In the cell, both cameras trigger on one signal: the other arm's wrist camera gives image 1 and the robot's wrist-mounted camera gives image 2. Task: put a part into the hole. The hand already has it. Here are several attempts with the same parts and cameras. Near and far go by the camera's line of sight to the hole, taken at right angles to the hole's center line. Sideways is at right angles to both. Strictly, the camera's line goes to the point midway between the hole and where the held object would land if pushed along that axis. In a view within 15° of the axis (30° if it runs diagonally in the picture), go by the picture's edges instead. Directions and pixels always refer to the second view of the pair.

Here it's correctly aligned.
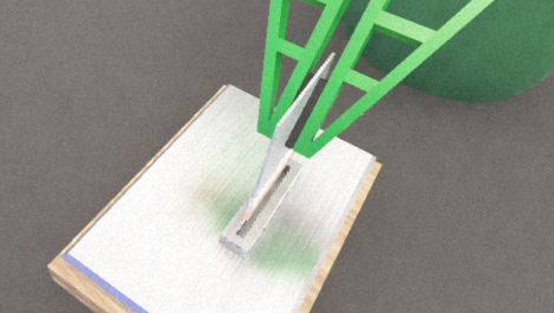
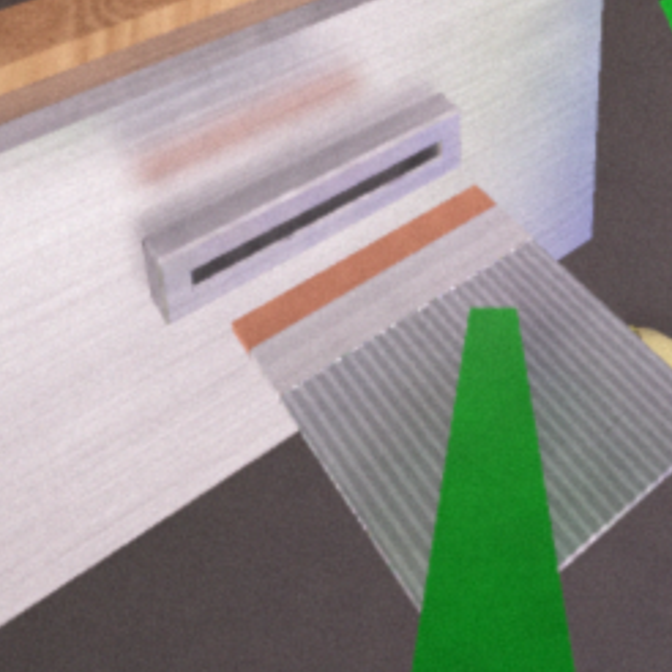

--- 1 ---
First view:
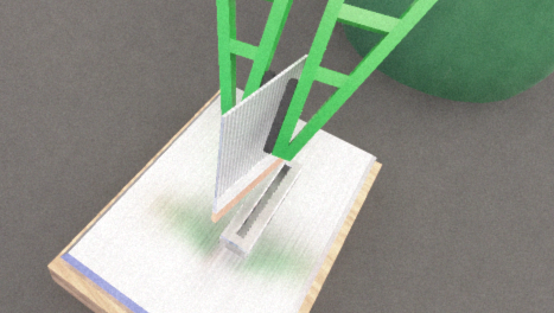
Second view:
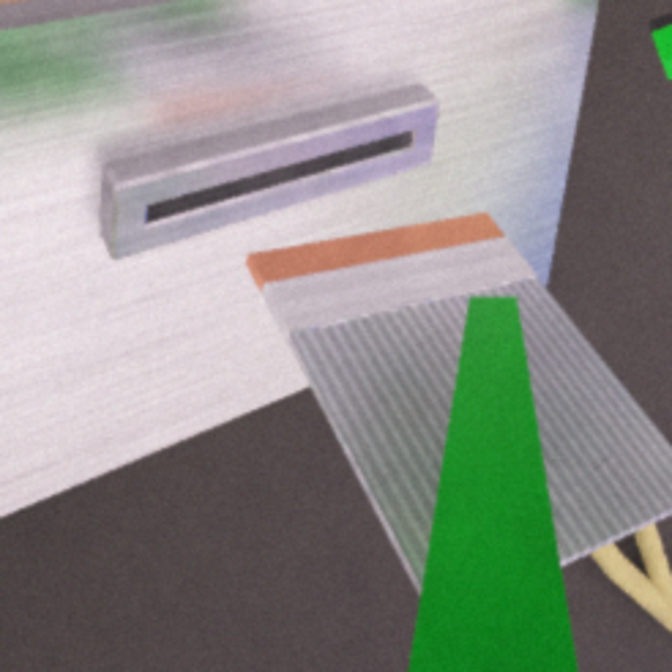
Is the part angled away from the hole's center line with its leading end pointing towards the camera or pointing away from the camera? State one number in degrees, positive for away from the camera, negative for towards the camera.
-4
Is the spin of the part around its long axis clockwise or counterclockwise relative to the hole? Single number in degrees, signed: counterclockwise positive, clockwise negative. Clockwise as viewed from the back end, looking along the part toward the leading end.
-10
